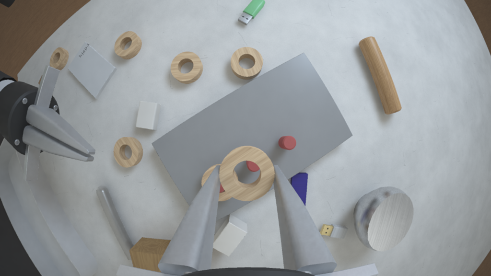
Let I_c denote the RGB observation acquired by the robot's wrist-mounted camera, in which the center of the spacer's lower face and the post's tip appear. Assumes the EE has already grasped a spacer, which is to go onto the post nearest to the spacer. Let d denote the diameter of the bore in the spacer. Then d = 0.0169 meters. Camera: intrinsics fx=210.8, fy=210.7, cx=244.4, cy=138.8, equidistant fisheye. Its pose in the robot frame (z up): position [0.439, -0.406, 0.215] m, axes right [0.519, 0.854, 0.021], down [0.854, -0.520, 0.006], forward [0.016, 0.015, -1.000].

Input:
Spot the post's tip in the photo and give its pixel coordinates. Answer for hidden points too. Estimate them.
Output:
[254, 165]
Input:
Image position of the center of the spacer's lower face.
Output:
[246, 171]
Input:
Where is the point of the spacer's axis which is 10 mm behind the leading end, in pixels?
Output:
[246, 174]
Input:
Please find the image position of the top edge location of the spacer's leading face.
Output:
[247, 145]
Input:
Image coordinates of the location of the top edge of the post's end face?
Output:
[254, 159]
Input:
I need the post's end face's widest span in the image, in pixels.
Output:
12
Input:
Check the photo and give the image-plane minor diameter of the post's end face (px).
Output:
11
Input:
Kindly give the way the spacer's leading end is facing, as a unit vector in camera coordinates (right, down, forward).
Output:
[0.01, -0.03, 1.00]
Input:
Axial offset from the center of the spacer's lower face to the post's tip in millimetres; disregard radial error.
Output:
Unclear when looking along the axis: probably 28 to 46 mm. A look from the side would settle it.
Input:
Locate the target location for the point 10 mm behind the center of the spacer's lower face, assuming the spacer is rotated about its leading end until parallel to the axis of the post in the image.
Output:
[247, 173]
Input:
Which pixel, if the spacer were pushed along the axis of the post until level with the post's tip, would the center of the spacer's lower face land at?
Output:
[245, 163]
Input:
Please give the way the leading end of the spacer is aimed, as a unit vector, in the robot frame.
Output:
[0.00, 0.04, -1.00]
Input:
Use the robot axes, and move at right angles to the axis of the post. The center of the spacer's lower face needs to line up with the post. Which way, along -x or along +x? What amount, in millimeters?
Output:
4.6 mm +x
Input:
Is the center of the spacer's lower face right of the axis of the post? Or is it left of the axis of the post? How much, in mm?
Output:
7.2 mm left
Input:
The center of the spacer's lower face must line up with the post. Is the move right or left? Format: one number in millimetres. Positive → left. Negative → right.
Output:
-7.2
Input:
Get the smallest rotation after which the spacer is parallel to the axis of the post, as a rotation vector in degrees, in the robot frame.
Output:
[-2, 0, 0]
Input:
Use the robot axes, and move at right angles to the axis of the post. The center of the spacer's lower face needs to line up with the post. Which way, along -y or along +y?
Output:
+y
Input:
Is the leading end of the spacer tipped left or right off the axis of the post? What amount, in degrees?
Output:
2° right
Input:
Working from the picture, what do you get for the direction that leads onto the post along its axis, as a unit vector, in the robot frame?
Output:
[0.00, 0.00, -1.00]
